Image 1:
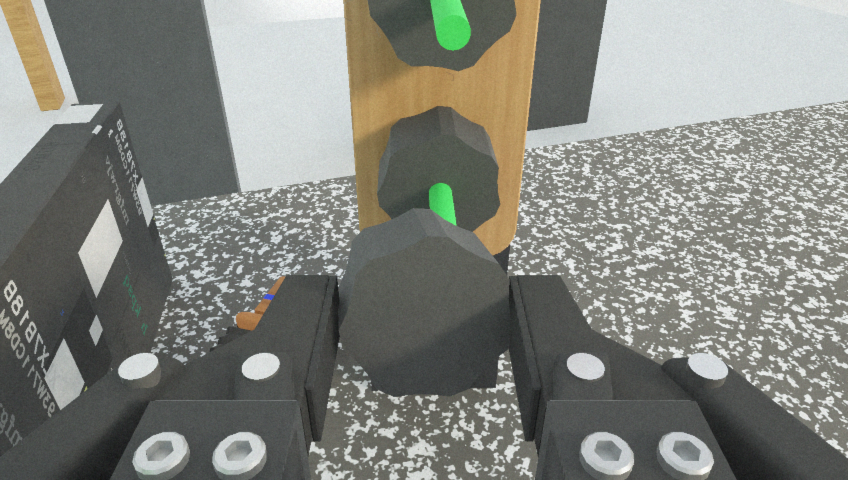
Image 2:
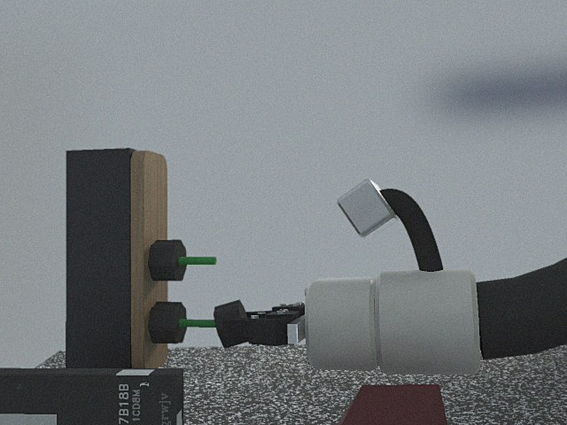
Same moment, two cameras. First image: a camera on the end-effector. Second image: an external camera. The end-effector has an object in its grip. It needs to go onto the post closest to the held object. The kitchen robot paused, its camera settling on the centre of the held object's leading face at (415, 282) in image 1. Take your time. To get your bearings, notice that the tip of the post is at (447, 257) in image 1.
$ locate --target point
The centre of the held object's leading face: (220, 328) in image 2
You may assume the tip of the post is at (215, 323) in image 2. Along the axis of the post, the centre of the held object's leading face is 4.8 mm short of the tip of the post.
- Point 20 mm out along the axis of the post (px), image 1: (455, 332)
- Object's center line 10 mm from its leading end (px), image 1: (423, 305)
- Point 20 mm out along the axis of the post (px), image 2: (246, 324)
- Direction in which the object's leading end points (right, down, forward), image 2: [-0.96, 0.29, 0.06]
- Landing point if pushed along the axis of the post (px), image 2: (213, 327)
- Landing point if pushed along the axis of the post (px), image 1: (414, 266)
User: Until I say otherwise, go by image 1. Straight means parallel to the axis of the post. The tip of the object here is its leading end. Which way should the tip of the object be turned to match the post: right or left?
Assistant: Right
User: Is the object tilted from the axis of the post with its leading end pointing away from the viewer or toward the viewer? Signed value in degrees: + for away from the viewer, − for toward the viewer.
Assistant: +16
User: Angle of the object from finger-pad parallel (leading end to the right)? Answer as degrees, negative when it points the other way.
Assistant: -9
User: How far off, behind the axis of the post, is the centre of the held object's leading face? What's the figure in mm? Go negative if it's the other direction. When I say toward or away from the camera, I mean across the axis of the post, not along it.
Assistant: +1.5
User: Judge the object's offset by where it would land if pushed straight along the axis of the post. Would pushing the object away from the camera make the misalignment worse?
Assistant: Yes
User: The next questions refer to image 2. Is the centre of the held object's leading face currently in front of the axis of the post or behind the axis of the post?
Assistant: In front
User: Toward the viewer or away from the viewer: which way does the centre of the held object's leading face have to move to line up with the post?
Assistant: Away
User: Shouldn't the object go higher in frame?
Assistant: Yes
